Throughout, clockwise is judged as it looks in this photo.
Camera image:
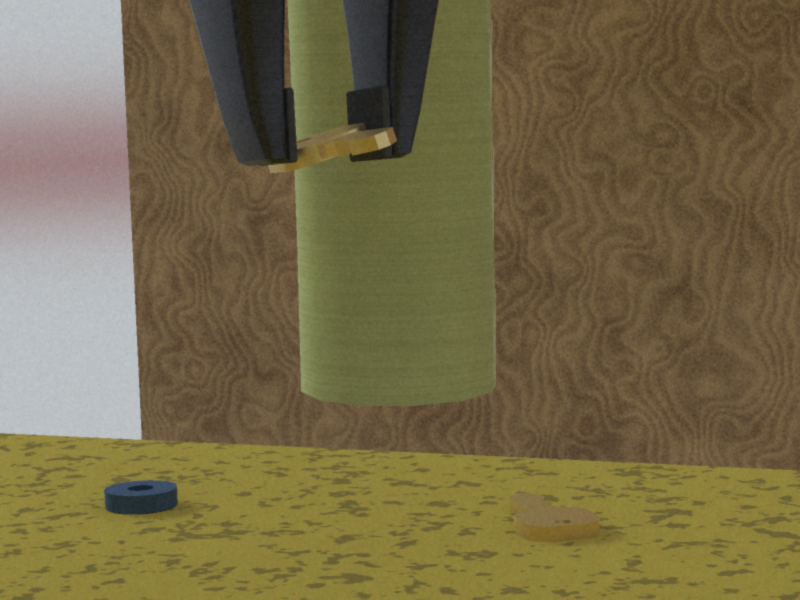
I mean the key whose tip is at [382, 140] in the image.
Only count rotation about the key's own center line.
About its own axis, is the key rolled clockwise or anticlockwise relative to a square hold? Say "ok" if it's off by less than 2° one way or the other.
anticlockwise
